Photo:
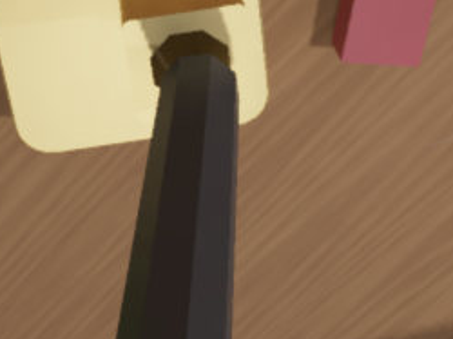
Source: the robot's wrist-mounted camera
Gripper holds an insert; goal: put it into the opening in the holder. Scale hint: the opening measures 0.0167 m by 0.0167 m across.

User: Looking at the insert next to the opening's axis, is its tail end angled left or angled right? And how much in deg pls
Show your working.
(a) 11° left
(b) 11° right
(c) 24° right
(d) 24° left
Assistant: Leading end at [200, 86]
50 mm back along its center line: [181, 269]
If it were straight, that would be at [244, 280]
The difference has a component of 58.7 px left
At about 6.4 px/mm, that's 58.7 / 6.4 = 9.2 mm
Its tail end leans asin(9.2 / 50) = 11° that way, so its leading end points right
Answer: a
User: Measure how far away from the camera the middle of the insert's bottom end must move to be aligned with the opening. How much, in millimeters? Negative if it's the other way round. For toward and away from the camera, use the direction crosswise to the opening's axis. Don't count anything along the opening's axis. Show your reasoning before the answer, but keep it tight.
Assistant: Leading end at [200, 86], opening at [190, 65]
Gap along the axis ≈ 4.1 mm
Pushed straight in, it lands at [198, 74]
Its miss has a component of 10.0 px farther from the camera
Scale that way ≈ 3.97 px/mm
Offset = 10.0 / 3.97 = 2.5 mm
Answer: -2.5
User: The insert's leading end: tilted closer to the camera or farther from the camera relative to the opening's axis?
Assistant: farther
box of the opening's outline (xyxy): [150, 30, 231, 99]
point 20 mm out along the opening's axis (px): [204, 127]
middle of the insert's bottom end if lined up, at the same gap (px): [193, 77]
